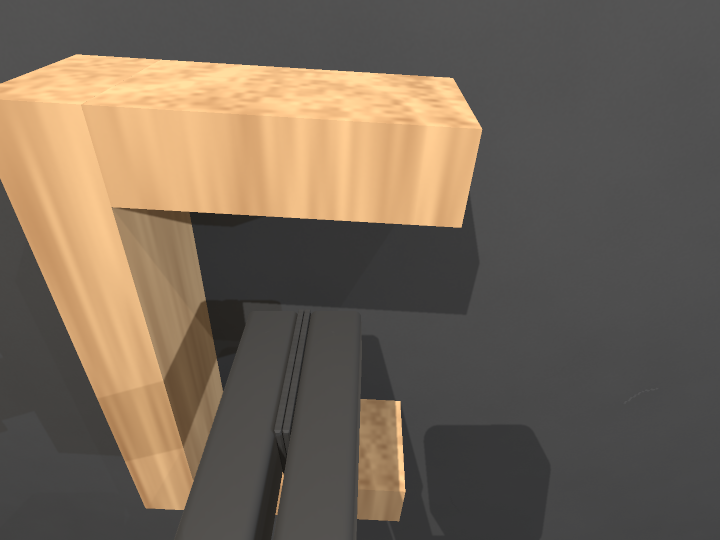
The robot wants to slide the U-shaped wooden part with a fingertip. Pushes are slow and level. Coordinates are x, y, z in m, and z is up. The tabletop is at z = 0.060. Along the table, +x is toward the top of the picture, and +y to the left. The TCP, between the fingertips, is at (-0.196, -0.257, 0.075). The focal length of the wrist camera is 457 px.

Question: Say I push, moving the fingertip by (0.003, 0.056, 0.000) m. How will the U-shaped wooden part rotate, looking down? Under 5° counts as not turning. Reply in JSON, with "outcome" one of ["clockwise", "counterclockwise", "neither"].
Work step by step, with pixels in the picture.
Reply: The push goes from (307, 331) to (101, 320).
In the picture, it goes mostly left.
The center of mass is at (227, 331). Projected to the push's height, it's at (229, 327).
The push's line passes through the center of mass.
Pushing left, through the center of mass, slides it with almost no turn.
Answer: {"outcome": "neither"}

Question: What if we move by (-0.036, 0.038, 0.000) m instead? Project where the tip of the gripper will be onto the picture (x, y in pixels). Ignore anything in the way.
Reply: (197, 412)

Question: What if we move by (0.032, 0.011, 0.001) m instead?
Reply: (251, 232)

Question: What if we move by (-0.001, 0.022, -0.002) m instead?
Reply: (229, 330)
